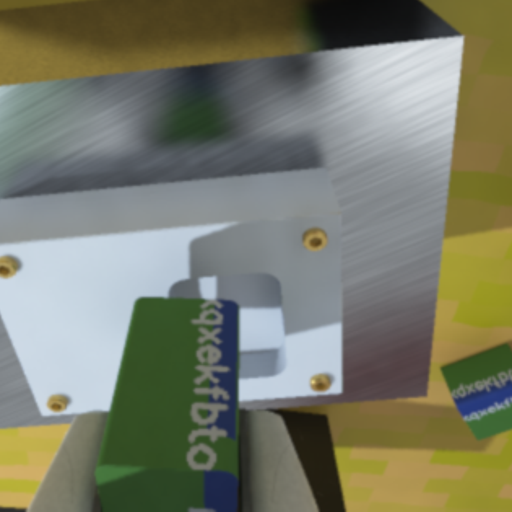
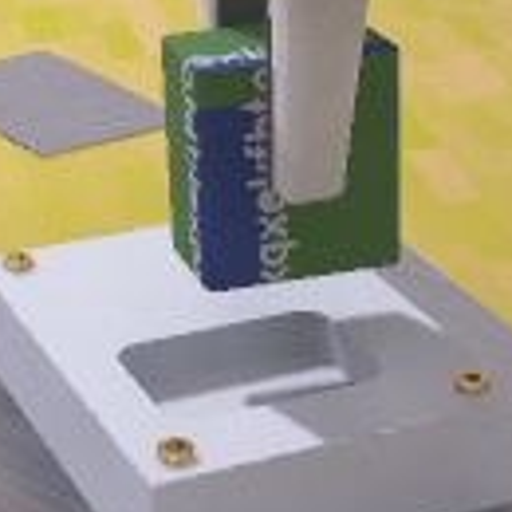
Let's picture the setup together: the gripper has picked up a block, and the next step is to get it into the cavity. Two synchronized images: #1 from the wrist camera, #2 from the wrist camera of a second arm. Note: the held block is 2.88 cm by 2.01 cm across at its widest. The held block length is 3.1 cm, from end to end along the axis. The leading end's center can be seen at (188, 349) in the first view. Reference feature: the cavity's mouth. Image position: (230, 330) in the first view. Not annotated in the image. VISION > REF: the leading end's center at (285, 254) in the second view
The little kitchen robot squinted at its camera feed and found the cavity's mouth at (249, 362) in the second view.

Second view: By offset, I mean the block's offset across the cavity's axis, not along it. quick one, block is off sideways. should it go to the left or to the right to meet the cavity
to the left

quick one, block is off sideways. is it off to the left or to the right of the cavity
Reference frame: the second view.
to the right

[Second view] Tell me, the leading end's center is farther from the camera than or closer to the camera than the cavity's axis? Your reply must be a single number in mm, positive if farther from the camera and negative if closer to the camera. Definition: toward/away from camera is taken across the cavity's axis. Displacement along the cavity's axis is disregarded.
+10.9

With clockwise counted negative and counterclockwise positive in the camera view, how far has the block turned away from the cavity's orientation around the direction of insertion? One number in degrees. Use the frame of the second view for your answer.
-7°

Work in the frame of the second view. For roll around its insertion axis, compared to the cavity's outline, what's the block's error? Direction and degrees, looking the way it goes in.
Clockwise 7°

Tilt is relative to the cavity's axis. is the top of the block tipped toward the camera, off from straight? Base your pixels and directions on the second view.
no

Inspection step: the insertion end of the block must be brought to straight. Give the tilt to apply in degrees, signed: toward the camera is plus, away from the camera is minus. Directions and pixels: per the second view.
-3°

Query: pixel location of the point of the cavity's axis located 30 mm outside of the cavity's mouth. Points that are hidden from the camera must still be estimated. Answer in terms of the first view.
(234, 467)

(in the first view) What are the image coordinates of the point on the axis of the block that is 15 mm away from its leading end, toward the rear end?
(180, 421)

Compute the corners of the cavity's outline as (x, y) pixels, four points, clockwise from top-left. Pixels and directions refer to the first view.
(165, 280), (279, 270), (287, 375), (186, 383)

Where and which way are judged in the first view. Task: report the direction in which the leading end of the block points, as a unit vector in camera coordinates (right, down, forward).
[0.05, -0.48, 0.88]

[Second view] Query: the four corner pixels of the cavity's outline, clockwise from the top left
(108, 349), (317, 306), (394, 375), (173, 425)

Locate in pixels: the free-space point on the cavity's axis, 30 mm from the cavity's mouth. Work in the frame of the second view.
(248, 162)

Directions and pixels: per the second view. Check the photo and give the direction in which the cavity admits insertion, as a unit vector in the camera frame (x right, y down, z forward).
[-0.02, 0.89, 0.46]

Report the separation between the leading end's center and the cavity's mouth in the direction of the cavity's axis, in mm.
11.8

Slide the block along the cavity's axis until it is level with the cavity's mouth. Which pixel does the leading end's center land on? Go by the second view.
(284, 327)

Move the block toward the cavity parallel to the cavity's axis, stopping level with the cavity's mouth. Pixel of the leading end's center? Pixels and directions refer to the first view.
(190, 304)

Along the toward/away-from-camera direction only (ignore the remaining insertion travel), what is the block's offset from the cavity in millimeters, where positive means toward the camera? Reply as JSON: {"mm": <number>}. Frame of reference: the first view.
{"mm": 8.1}

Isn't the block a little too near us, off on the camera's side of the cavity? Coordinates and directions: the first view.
Yes
